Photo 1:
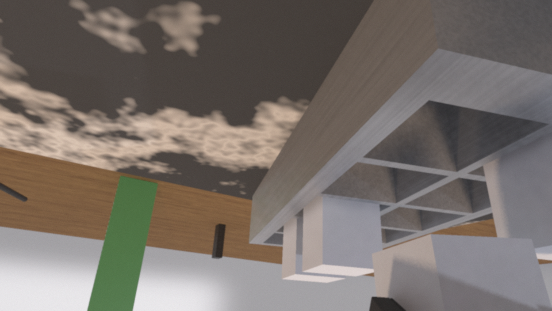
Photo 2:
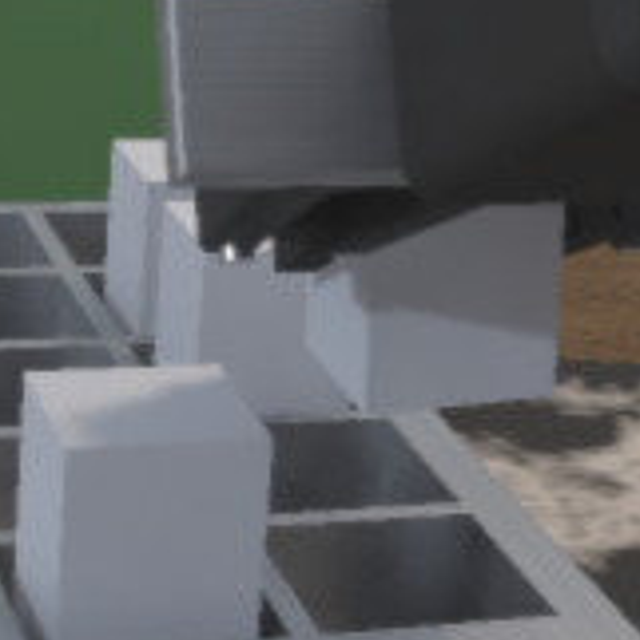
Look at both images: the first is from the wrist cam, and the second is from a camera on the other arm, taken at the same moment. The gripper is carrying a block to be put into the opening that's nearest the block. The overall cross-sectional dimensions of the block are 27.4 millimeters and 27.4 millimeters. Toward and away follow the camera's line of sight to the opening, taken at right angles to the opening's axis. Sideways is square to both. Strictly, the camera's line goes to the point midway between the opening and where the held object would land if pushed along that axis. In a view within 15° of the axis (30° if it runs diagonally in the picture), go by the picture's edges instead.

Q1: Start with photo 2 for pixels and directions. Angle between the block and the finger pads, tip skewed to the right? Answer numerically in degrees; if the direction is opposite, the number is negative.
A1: +3
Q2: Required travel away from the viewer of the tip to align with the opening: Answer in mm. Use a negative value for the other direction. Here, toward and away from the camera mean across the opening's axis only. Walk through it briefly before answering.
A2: Photo 2: tip at (426, 369), opening at (400, 570)
Photo 1: tip at (444, 247), opening at (445, 142)
Let g be the gap along the axis, d the offset away from photo 2's camera, and s the offset to the right in photo 2
s ≈ 0.9 mm
In photo 2 it looks 28.4 mm out along the axis: 0.91 g + 0.42 d = 28.4
In photo 1 it looks -4.2 mm across the axis (right is positive): -0.88 d - 0.47 s = -4.2
Solving: g = 29.2 mm, d = 4.3 mm
Answer: -4.3
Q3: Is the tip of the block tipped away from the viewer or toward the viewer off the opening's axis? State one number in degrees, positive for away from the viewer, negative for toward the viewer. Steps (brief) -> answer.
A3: If it were straight, the block would be seen about 70° from end-on
It's seen about 68° from end-on
Its rear end leans 70 - 68 = 2° toward the viewer, so its tip points away from the viewer
Answer: +2
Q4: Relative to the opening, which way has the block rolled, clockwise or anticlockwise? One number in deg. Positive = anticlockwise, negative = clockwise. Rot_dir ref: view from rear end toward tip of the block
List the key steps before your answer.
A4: Across its tip, its midline runs from (334, 378) to (516, 360)
Matched to the opening, that would run from (334, 378) to (516, 360)
So it's rolled about 0°
Answer: 0
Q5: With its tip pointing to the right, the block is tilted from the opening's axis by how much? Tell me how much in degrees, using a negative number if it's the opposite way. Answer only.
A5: +3
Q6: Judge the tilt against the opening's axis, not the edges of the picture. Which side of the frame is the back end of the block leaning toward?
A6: Left
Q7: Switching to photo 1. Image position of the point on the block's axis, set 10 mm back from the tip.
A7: (451, 287)
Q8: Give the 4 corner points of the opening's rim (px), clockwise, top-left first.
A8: (362, 157), (428, 100), (549, 124), (456, 172)
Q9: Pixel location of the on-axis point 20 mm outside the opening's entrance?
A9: (456, 209)
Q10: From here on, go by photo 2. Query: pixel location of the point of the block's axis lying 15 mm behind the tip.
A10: (430, 269)
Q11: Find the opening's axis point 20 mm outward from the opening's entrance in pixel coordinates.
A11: (413, 441)
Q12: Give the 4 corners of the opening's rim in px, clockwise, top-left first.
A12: (249, 527), (470, 512), (559, 615), (320, 635)
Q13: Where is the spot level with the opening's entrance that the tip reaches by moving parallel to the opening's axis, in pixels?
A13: (408, 558)
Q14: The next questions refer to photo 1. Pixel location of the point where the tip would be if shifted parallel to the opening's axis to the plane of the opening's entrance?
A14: (430, 146)
